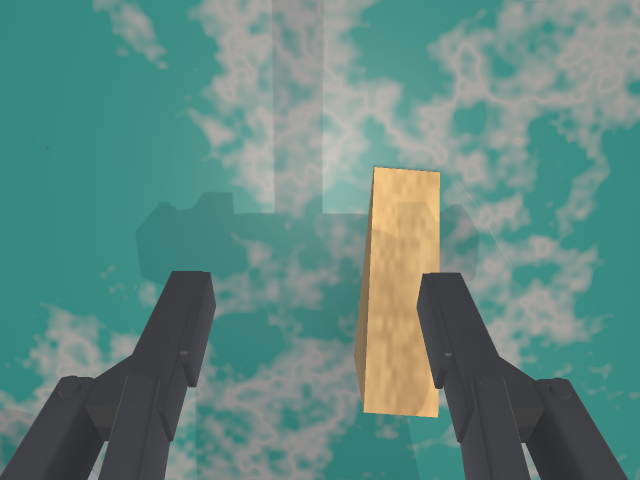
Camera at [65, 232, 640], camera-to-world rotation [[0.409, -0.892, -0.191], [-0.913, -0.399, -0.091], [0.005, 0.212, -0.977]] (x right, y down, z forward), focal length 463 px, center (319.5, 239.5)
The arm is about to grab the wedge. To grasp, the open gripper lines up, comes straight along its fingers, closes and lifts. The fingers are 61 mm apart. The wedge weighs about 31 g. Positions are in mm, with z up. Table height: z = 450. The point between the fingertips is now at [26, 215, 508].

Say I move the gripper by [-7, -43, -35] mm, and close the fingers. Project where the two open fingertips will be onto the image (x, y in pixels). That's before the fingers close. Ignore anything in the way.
[331, 317] and [490, 318]

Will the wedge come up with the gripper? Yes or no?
Yes
